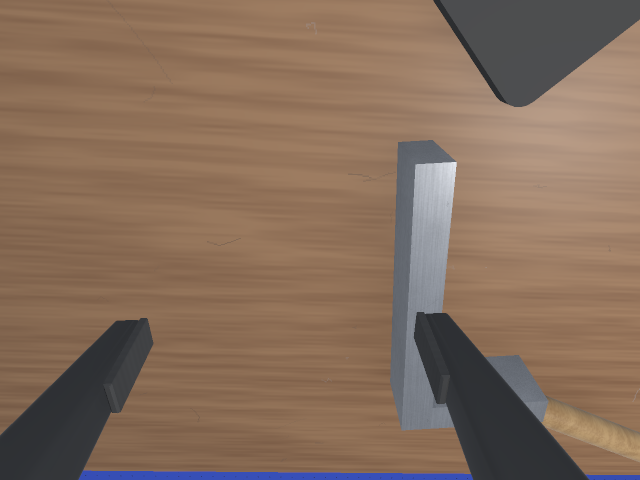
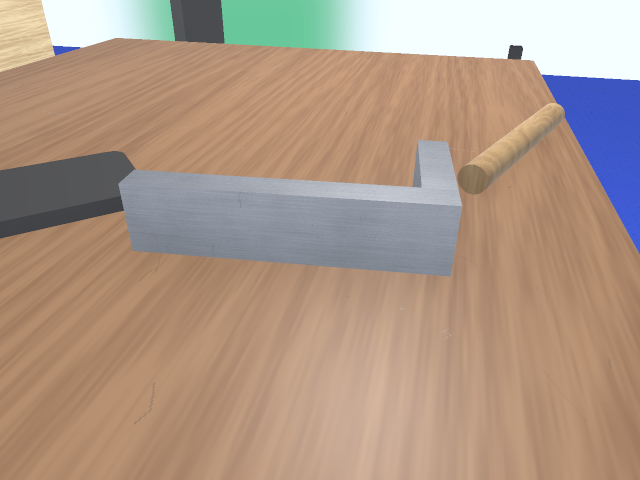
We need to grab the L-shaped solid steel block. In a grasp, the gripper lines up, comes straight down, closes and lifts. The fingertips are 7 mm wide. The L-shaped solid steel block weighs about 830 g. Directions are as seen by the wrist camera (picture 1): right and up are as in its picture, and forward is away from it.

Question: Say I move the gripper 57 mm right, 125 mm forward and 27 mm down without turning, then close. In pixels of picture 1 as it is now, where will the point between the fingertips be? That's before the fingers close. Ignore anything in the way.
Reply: (415, 330)

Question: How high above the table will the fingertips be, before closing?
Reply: 16 mm

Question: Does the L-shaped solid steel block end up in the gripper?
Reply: Yes
